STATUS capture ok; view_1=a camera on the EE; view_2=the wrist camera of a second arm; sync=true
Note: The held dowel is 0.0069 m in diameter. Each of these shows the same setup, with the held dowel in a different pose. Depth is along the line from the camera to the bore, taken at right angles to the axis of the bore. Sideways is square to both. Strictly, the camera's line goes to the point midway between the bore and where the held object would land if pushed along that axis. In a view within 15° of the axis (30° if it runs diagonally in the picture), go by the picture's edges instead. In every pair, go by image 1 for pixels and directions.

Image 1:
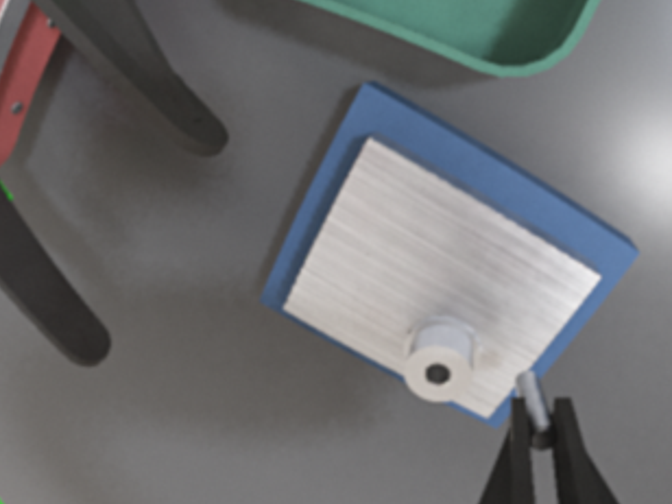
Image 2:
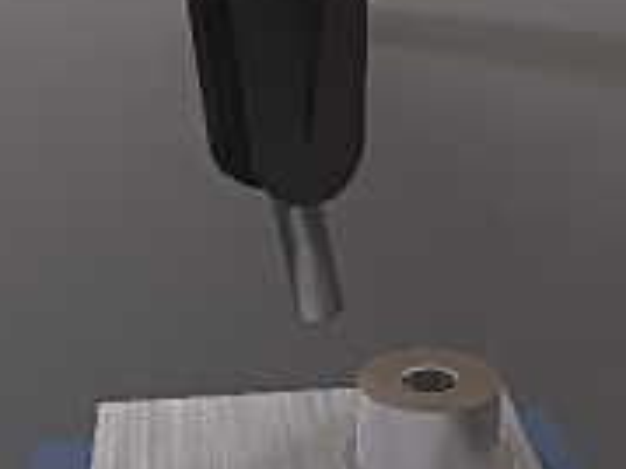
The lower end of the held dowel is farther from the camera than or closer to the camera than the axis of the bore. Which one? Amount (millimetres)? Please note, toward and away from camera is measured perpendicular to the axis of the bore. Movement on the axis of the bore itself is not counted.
0 mm
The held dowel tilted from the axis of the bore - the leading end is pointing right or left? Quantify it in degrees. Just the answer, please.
3° left
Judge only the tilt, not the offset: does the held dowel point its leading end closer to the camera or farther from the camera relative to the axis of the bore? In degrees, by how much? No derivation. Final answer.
11° farther
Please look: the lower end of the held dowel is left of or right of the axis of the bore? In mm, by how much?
25 mm right

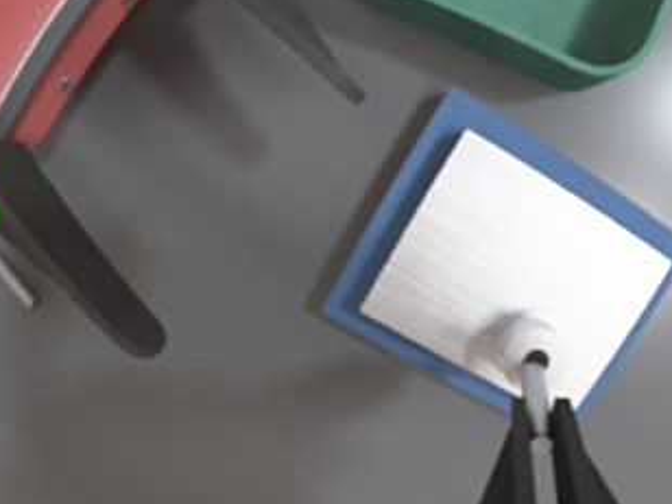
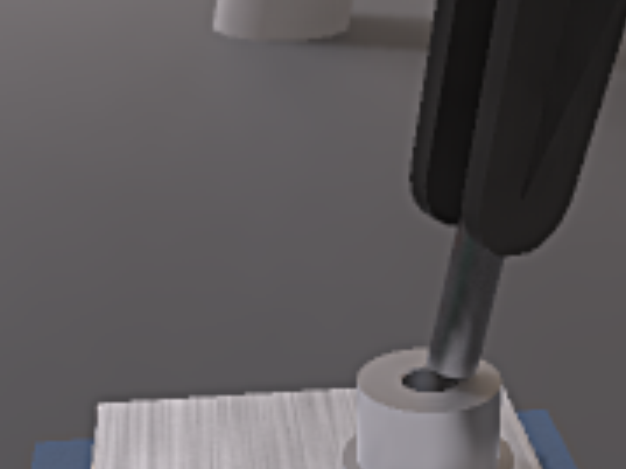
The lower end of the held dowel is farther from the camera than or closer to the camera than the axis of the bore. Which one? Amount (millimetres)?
2 mm farther
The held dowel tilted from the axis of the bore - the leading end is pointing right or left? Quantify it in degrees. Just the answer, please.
10° right
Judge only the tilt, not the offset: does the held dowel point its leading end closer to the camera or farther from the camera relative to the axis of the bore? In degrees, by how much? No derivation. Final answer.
4° closer
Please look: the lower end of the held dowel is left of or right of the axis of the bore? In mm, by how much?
2 mm left

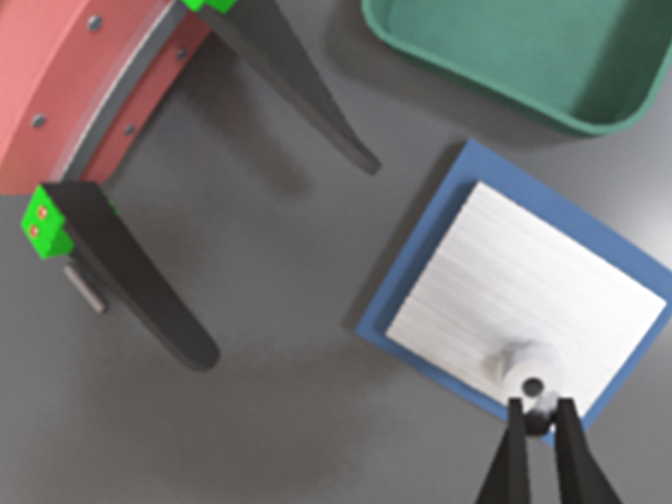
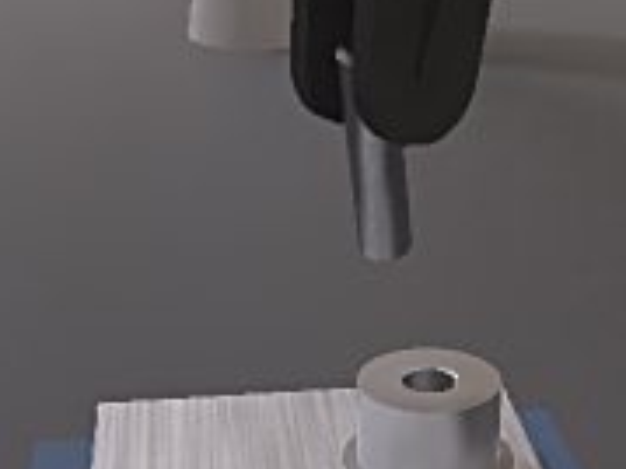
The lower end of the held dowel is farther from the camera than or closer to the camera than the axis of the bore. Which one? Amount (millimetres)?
3 mm closer
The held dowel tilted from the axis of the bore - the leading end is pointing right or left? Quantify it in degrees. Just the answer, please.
9° right
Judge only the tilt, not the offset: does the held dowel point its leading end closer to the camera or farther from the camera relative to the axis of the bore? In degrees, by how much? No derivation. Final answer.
20° farther
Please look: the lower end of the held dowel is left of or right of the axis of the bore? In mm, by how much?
5 mm right

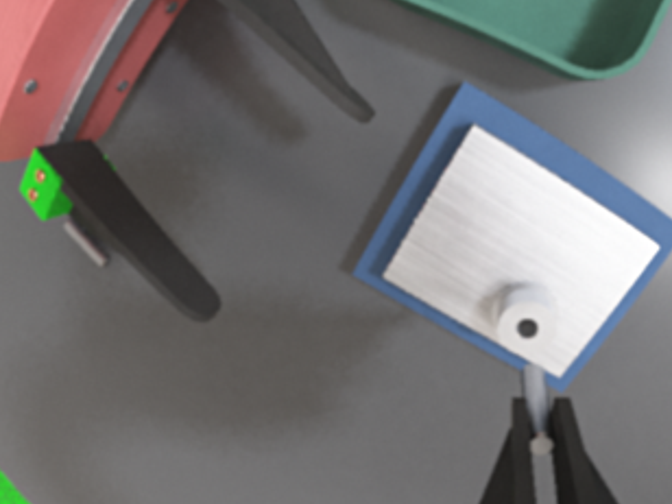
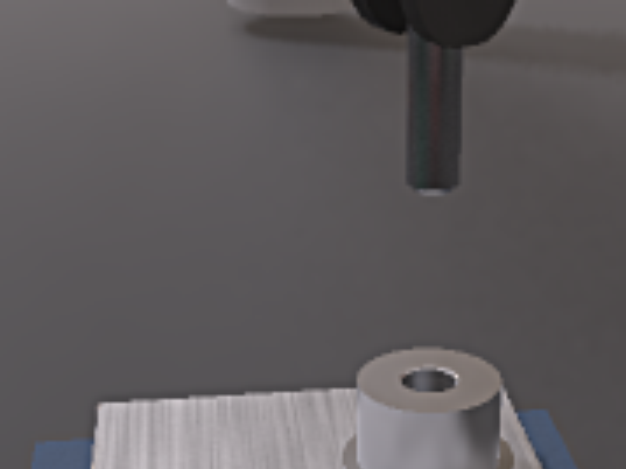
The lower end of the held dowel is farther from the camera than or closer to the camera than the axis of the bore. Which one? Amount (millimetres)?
0 mm
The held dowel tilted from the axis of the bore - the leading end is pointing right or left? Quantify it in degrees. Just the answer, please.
0°
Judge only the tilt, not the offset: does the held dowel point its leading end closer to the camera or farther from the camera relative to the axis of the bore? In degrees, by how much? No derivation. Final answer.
0°
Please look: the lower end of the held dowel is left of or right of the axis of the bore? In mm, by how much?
0 mm

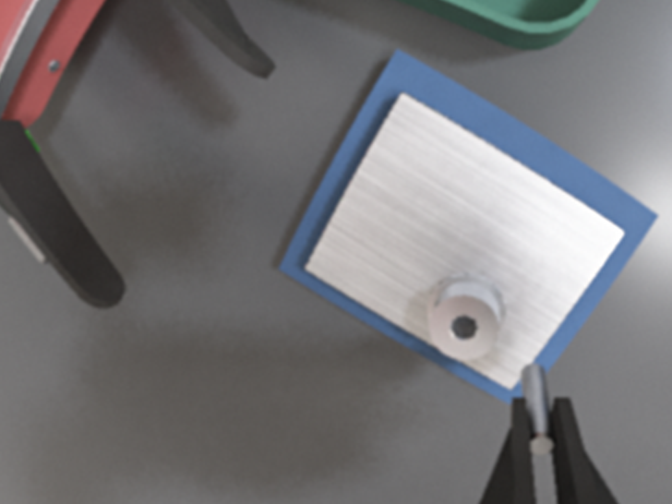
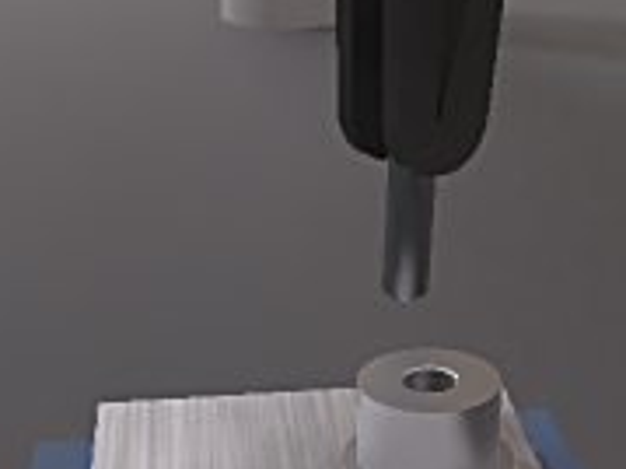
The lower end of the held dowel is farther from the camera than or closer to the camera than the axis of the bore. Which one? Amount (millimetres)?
12 mm farther
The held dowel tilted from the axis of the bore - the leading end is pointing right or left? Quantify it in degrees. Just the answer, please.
0°
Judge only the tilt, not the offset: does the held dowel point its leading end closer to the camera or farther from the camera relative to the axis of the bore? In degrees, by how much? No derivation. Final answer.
4° closer
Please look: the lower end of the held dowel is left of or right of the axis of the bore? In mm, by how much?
19 mm right
